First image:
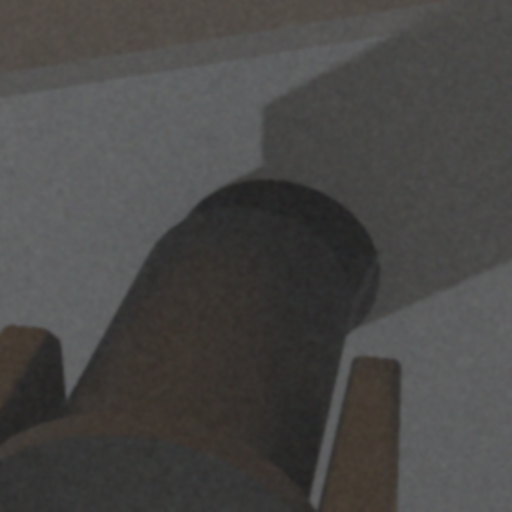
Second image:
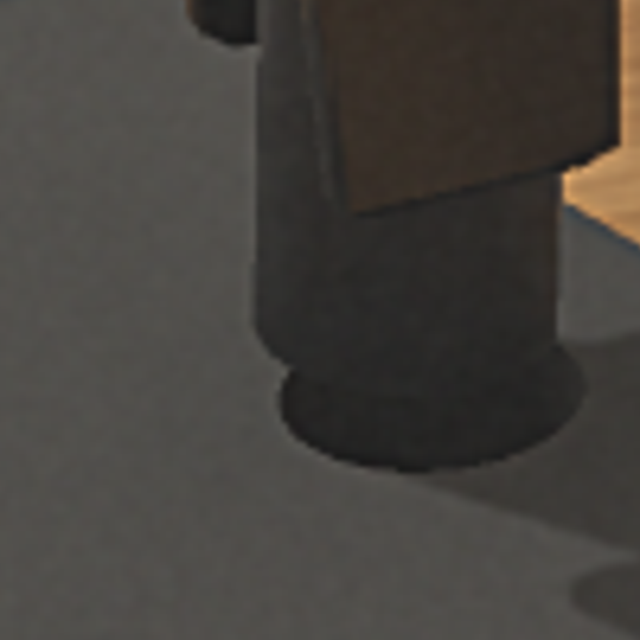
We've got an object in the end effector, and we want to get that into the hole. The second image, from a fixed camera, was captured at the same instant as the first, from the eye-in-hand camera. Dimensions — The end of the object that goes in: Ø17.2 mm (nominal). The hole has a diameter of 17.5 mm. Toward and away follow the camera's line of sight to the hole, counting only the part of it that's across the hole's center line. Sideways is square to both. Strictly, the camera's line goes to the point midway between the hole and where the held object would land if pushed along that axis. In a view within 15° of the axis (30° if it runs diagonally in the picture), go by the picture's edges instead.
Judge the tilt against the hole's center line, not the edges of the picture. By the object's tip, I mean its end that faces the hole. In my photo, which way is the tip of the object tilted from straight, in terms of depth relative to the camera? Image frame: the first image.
Away from the camera
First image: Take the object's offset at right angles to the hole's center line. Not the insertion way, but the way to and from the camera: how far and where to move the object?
1.1 mm closer to the camera
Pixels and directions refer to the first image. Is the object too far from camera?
Yes
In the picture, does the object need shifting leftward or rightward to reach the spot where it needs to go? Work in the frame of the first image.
It needs shifting rightward.
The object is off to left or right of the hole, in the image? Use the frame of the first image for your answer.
Left
